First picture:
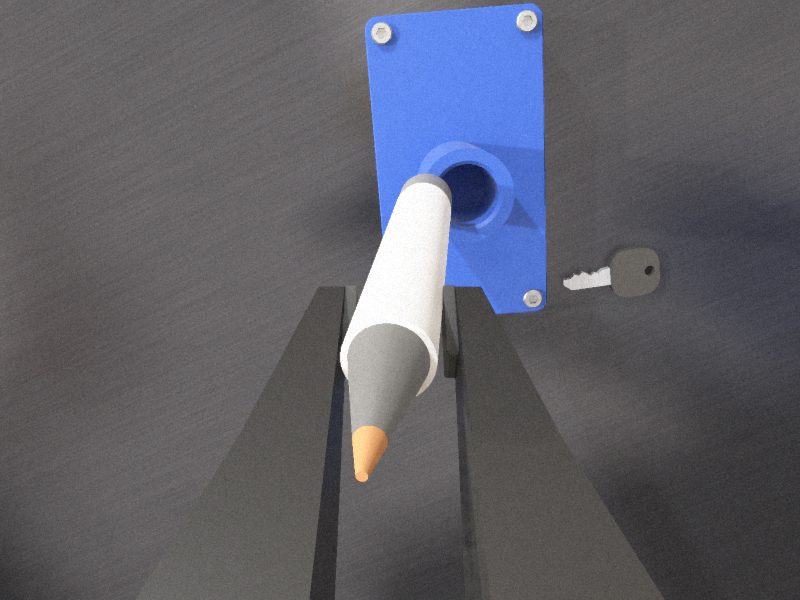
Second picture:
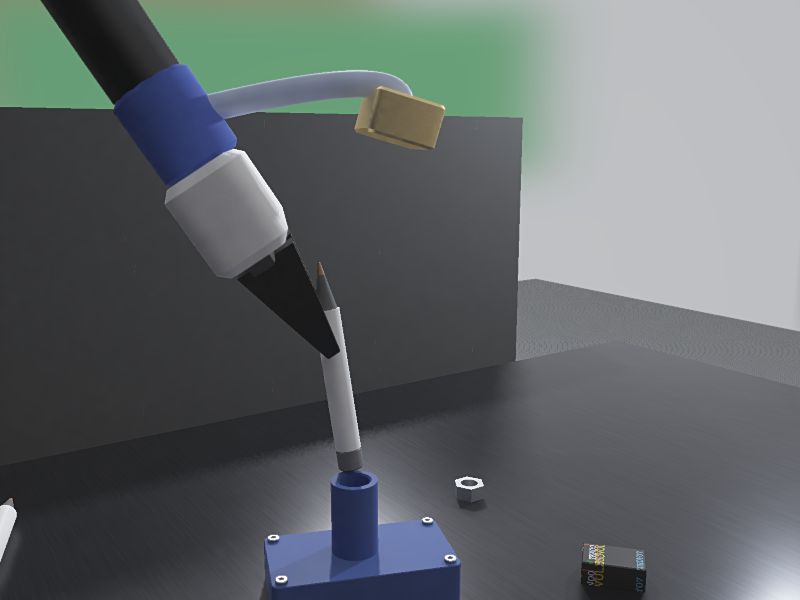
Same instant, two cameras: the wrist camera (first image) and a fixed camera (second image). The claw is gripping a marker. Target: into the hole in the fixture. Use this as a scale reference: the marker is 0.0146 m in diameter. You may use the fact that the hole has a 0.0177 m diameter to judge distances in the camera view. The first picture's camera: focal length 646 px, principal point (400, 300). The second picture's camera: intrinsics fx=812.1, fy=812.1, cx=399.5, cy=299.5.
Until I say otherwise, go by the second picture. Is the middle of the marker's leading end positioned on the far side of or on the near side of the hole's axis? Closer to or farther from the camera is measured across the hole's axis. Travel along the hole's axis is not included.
Far side
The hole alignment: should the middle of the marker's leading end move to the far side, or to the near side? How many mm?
11.7 mm to the near side
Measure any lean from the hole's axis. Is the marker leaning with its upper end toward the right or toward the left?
Its upper end is leaning toward the left.
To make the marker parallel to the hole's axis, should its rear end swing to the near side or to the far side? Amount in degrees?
5° to the near side
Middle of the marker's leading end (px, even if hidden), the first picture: (426, 198)
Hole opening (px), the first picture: (467, 196)
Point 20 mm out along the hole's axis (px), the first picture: (475, 206)
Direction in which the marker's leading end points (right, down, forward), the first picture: [0.10, -0.40, 0.91]
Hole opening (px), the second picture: (354, 479)
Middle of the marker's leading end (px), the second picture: (351, 467)
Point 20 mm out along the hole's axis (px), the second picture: (353, 445)
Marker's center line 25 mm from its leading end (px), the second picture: (344, 425)
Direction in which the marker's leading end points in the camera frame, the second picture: [0.14, 0.98, 0.12]
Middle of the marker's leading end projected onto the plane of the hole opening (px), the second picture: (351, 471)
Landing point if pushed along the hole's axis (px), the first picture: (425, 197)
